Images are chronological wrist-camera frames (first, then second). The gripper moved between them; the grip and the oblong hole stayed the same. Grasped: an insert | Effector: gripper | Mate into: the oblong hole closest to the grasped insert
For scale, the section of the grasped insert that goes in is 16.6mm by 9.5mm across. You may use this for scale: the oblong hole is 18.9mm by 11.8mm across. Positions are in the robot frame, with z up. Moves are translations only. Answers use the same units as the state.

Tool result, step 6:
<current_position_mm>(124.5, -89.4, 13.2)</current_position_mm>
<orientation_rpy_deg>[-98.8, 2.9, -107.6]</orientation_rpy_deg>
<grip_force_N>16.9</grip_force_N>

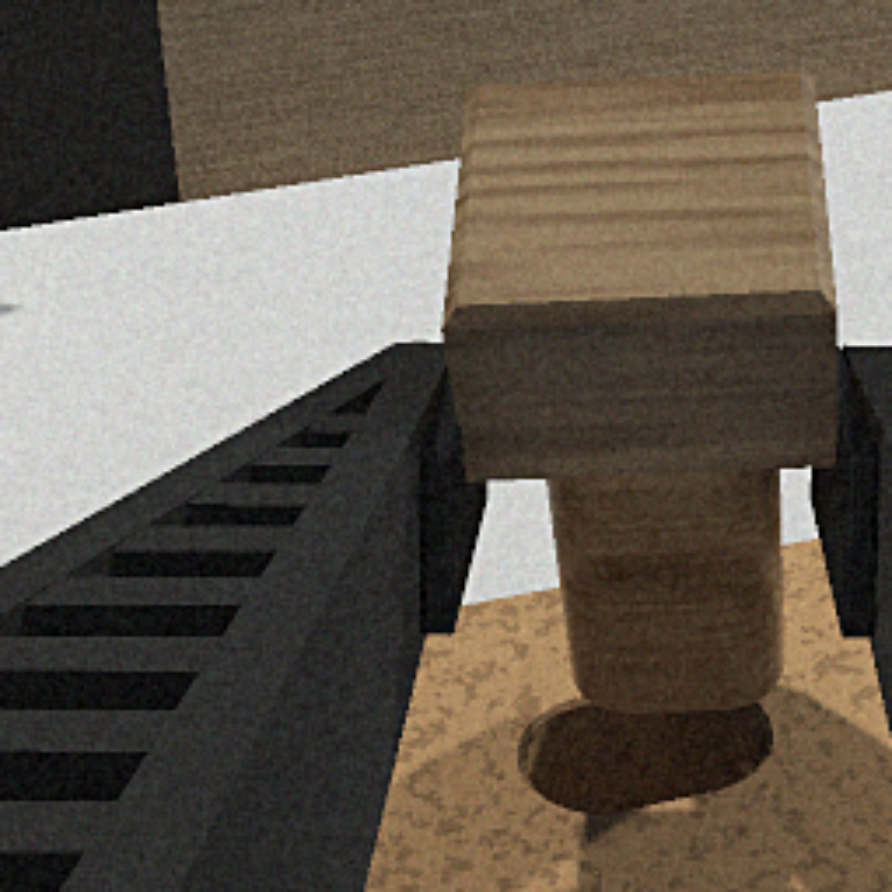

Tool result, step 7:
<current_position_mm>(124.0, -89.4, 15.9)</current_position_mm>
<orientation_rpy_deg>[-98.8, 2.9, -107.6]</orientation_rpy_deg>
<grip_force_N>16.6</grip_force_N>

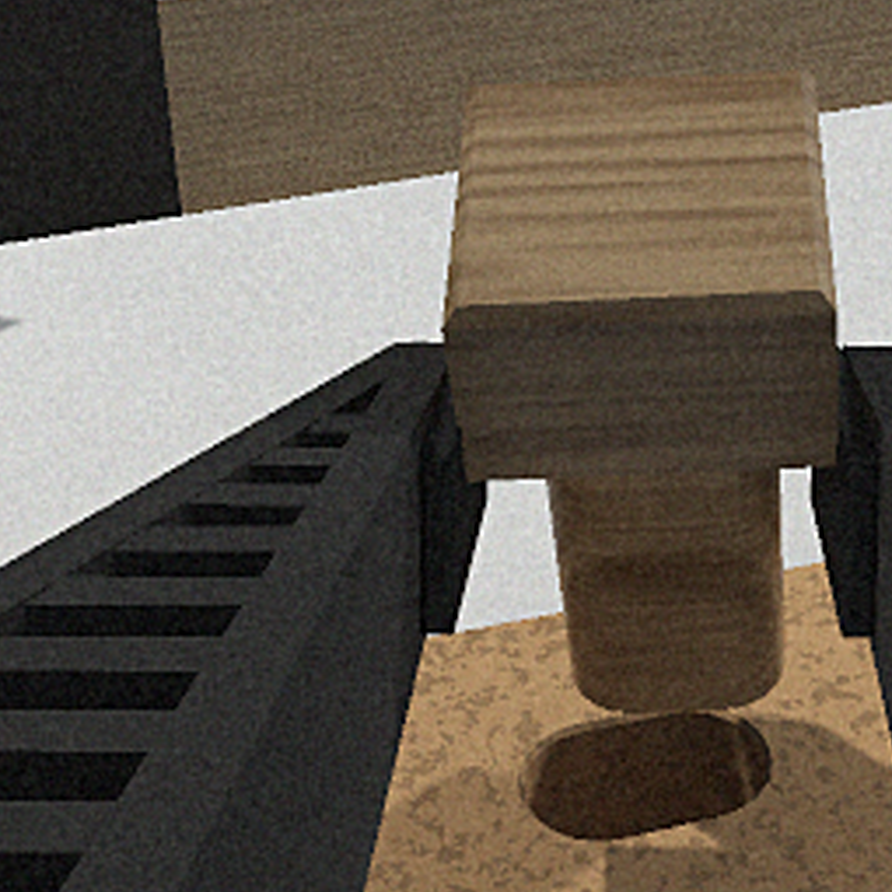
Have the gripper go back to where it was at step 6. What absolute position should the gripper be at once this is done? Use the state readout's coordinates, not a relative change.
(124.5, -89.4, 13.2)
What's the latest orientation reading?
[-98.8, 2.9, -107.6]
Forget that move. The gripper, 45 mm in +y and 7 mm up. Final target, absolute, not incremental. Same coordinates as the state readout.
(124.0, -44.4, 22.9)
